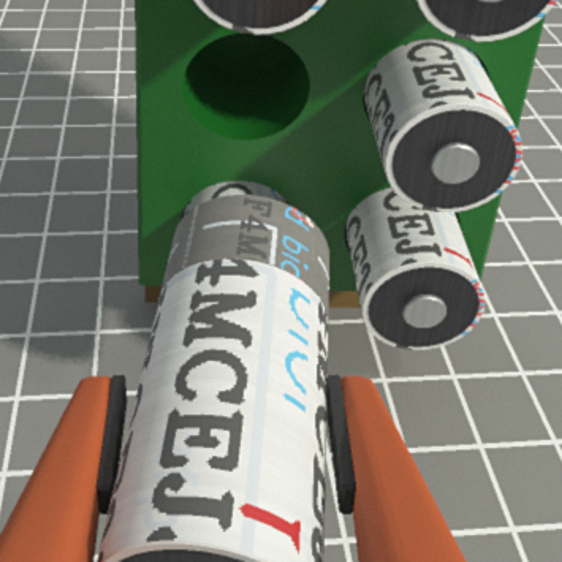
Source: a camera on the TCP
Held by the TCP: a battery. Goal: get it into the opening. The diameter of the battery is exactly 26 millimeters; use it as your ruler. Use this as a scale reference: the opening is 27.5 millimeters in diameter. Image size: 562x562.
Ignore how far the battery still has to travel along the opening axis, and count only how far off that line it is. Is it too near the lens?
No
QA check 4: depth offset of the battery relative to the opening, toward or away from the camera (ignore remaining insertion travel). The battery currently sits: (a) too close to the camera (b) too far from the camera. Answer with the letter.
b
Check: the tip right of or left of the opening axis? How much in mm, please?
0.3 mm left
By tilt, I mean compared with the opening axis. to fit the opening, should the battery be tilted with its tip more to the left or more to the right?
left
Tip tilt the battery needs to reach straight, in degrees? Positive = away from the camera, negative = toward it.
+4°
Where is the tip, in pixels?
(250, 250)
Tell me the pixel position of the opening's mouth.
(246, 88)
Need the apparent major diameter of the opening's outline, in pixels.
127
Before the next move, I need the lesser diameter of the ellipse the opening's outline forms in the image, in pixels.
107
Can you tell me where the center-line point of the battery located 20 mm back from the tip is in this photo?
(237, 359)
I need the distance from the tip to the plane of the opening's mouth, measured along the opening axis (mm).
43.2
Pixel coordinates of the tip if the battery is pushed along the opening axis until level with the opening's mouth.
(245, 101)
